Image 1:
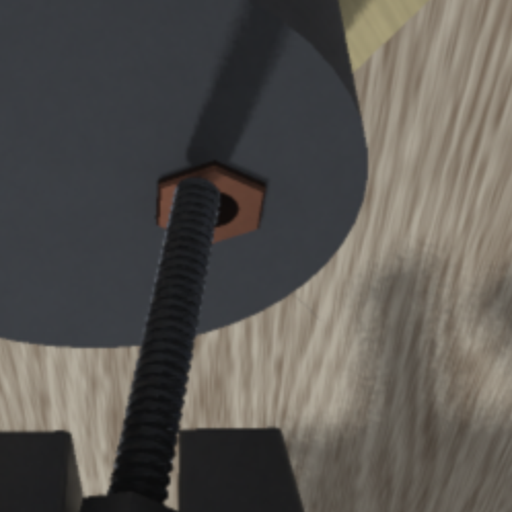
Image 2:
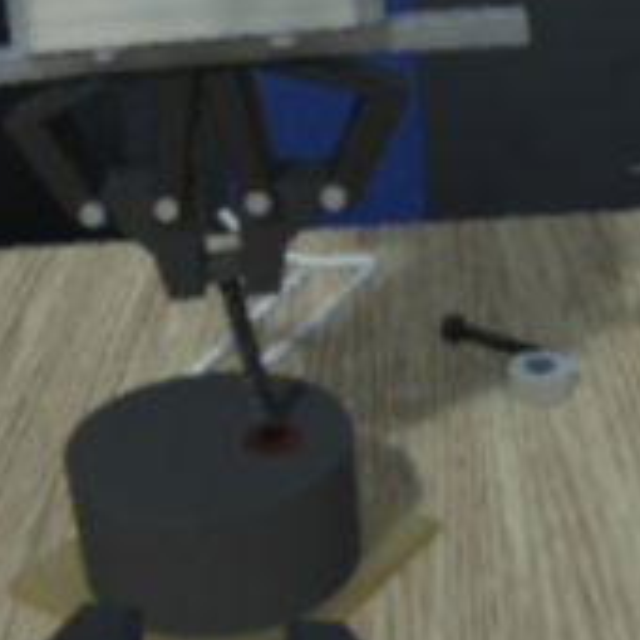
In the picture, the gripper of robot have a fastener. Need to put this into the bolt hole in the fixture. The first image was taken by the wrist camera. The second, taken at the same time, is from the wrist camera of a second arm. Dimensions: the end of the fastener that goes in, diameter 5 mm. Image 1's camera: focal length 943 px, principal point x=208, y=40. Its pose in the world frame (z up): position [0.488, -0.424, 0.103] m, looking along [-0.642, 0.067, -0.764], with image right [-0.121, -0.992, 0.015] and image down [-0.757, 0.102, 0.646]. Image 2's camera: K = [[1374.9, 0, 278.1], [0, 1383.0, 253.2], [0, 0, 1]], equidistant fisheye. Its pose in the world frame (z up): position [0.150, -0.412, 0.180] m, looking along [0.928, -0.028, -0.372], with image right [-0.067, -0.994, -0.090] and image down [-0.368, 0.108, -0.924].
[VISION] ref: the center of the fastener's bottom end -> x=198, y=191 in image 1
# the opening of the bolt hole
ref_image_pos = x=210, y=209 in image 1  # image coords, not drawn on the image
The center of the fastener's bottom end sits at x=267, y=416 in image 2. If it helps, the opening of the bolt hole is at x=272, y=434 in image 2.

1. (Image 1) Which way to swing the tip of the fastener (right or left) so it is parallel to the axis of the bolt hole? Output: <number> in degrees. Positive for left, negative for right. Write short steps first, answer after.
Tip at x=198, y=191
30 mm back along its center line: x=142, y=469
If it were straight, that would be at x=200, y=474
The difference has a component of 57.7 px left
At about 12.33 px/mm, that's 57.7 / 12.33 = 4.7 mm
Its rear end leans asin(4.7 / 30) = 9° that way, so its tip points right
Answer: 9

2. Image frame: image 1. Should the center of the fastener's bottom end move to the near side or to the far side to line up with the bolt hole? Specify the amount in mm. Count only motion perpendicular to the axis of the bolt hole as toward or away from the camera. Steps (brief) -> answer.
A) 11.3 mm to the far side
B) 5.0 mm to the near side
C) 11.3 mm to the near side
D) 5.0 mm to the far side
Image 1: tip at x=198, y=191, bolt hole at x=210, y=209
Image 2: tip at x=267, y=416, bolt hole at x=272, y=434
Let g be the gap along the axis, d the offset away from image 1's camera, and s the offset to the right in image 1
s ≈ -1.3 mm
In image 1 it looks -1.9 mm out along the axis: 0.77 g + 0.64 d = -1.9
In image 2 it looks 4.0 mm out along the axis: 0.87 g - 0.49 d - 0.05 s = 4.0
Solving: g = 1.7 mm, d = -5.0 mm
Answer: D
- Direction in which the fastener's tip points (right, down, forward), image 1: [0.14, -0.63, 0.76]
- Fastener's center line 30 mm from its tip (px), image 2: x=231, y=291
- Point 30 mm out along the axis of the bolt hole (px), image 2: x=259, y=306
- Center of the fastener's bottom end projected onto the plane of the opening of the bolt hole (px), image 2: x=267, y=423
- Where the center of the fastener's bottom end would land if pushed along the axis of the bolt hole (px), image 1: x=198, y=179

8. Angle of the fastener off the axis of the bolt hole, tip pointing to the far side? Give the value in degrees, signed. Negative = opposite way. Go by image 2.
-1

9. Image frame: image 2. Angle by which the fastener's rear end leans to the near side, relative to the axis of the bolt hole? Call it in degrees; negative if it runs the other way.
-1

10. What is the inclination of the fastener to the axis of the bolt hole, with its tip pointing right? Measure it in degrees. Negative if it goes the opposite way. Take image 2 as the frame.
9

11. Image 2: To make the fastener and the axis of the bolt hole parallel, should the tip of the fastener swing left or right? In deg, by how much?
Left, 9°
